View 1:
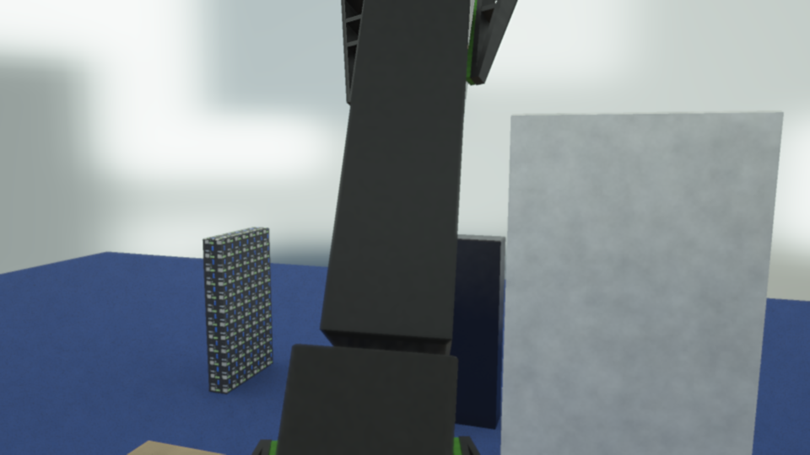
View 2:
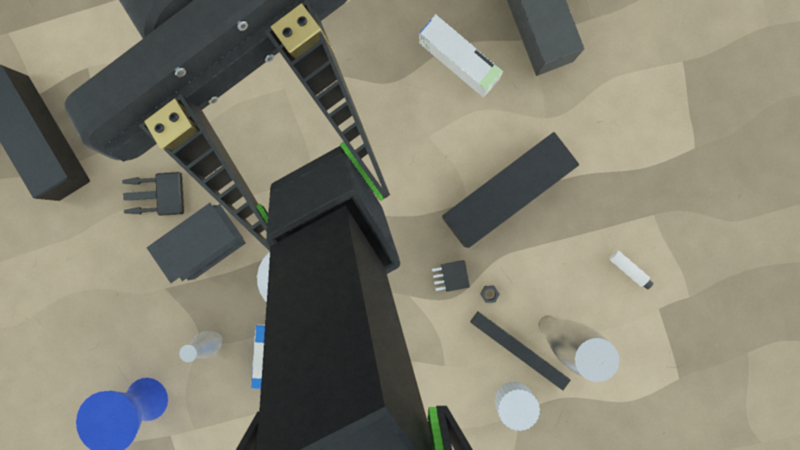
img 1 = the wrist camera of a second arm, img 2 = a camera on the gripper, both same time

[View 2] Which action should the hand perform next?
Move the gripped peg 2 mm to the right. Then guide it straight in.
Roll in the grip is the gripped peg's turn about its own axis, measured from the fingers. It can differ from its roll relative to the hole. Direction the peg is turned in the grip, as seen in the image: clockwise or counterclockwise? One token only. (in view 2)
counterclockwise
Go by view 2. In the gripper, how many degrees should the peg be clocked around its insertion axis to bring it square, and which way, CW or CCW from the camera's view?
29° CW
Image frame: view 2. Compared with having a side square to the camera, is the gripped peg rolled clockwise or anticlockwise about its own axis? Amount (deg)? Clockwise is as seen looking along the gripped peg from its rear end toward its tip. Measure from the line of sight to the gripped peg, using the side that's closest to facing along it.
anticlockwise, 24 deg
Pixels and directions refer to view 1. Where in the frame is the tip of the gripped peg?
(389, 351)
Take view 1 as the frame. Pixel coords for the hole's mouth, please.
(380, 363)
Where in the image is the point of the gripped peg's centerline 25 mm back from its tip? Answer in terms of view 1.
(397, 259)
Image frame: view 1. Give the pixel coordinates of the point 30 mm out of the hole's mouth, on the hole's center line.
(390, 254)
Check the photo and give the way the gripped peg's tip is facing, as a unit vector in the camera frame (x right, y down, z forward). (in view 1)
[-0.08, 0.93, -0.36]
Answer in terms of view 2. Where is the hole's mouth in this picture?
(335, 252)
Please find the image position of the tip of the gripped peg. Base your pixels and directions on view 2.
(329, 256)
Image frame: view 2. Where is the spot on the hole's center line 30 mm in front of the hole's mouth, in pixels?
(341, 295)
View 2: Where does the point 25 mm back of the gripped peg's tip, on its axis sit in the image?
(333, 292)
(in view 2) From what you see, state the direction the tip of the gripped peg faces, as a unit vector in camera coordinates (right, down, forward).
[-0.16, -0.45, 0.88]
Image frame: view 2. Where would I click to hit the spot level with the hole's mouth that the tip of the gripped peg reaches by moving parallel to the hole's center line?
(328, 252)
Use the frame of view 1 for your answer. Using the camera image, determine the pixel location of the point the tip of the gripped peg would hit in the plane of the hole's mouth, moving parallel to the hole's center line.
(388, 362)
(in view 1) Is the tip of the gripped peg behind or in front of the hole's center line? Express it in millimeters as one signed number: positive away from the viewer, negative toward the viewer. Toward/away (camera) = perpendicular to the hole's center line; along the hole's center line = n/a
-1
